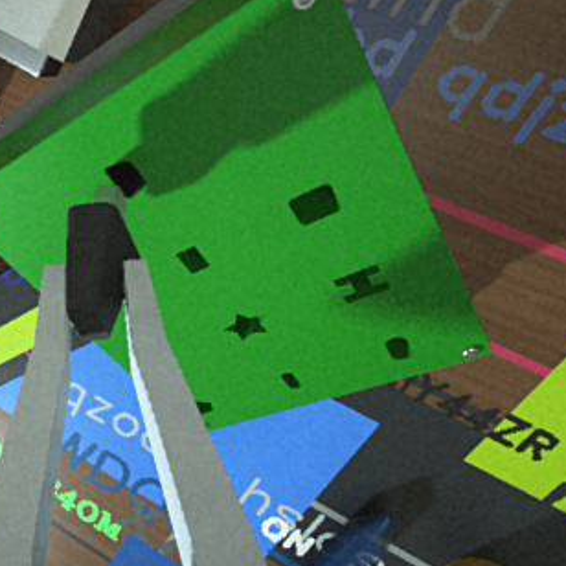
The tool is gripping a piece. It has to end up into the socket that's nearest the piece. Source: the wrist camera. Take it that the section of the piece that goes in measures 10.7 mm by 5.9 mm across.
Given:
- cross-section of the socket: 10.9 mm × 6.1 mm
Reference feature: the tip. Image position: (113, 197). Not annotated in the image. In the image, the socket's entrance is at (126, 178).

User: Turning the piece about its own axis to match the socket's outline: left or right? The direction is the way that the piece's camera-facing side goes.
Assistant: left
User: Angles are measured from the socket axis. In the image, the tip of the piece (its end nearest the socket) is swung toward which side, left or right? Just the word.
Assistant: right
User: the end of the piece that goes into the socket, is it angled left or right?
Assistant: right
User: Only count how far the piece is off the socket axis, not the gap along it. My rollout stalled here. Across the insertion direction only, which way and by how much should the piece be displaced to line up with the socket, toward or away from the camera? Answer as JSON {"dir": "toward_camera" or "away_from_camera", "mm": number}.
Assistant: {"dir": "toward_camera", "mm": 3.4}
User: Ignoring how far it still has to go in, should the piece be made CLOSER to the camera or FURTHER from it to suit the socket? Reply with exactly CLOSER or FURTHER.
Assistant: CLOSER
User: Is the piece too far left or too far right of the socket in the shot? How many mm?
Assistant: Left, 3.7 mm
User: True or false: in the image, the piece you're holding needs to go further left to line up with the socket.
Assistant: False
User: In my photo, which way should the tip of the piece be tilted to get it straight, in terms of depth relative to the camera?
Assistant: Away from the camera
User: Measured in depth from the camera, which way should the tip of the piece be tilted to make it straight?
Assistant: Away from the camera
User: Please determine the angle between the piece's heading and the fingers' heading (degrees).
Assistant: 13
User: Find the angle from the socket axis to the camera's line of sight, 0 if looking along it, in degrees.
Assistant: 34
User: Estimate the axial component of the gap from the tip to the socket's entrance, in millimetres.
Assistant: 3.1
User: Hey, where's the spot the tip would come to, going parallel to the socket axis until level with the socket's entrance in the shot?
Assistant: (112, 190)
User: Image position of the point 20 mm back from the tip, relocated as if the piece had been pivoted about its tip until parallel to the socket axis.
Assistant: (114, 247)
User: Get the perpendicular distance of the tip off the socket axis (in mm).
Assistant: 5.0
